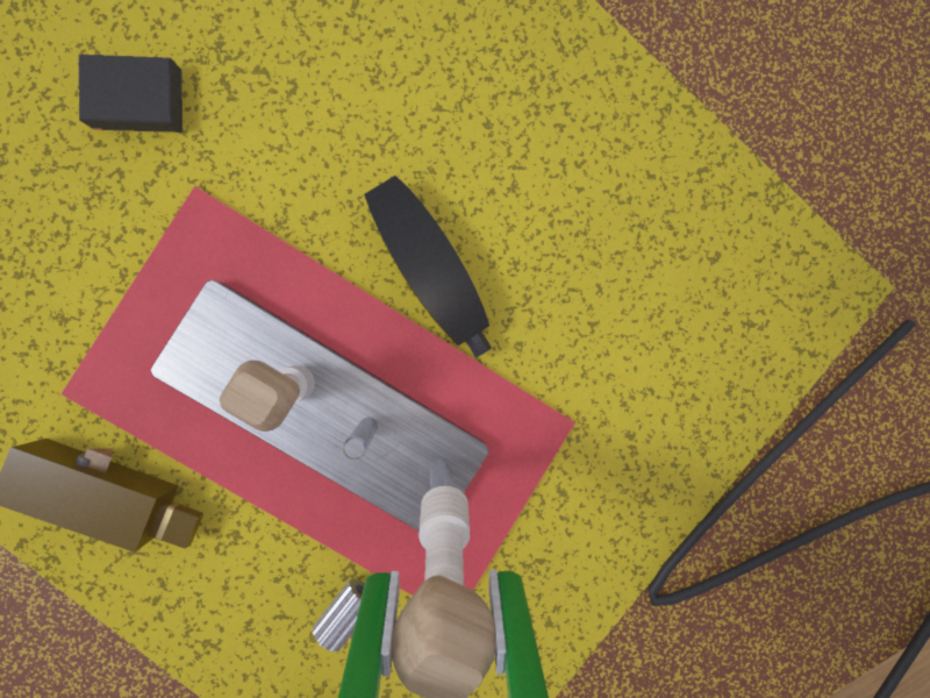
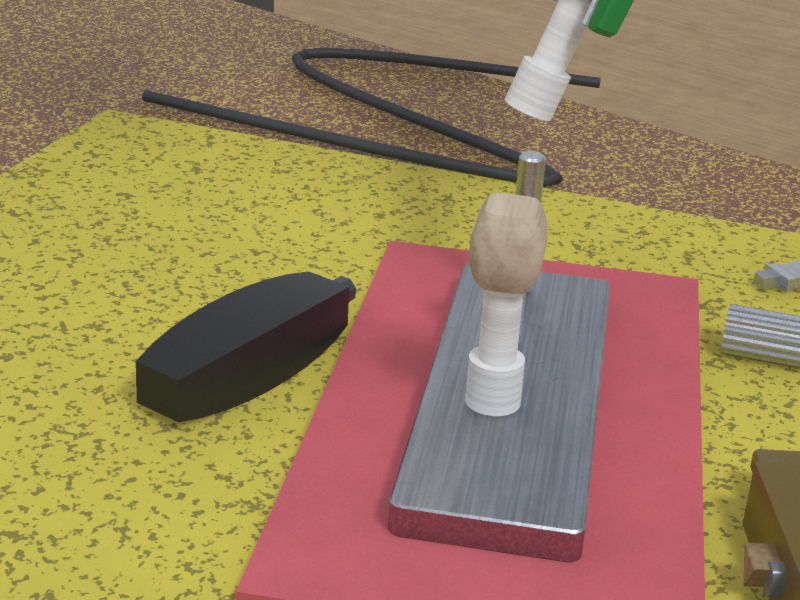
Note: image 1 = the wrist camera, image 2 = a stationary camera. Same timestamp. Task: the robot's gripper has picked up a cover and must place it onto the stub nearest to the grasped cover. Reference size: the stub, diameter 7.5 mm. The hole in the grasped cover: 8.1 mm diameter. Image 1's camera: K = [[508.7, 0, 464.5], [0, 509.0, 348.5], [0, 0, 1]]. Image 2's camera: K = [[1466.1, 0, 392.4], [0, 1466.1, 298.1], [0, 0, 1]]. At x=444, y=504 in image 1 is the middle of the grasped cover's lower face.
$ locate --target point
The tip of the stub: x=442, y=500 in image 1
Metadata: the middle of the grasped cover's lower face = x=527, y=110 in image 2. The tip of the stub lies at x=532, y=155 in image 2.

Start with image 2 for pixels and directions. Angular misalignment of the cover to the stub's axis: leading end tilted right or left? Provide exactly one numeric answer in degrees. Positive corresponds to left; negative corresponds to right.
+19.0
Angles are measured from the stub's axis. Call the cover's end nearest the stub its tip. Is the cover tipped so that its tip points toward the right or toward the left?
Its tip points toward the left.
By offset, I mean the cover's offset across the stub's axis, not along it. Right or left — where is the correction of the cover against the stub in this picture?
Right
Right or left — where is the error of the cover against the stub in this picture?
Left
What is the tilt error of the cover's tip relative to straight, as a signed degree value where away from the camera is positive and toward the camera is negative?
-7.9°
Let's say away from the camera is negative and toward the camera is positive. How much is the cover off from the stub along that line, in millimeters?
+1.4 mm
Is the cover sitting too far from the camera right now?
No
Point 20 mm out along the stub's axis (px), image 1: x=445, y=523
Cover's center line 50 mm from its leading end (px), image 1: x=443, y=662
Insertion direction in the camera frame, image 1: [-0.08, -0.02, 1.00]
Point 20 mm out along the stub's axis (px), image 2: x=540, y=86
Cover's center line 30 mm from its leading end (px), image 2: x=574, y=9
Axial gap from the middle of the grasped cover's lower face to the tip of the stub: 13.3 mm
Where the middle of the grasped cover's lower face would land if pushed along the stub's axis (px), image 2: x=522, y=155
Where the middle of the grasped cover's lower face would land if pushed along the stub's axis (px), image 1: x=443, y=491
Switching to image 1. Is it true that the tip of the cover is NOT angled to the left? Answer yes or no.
yes
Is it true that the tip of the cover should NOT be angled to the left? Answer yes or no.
no
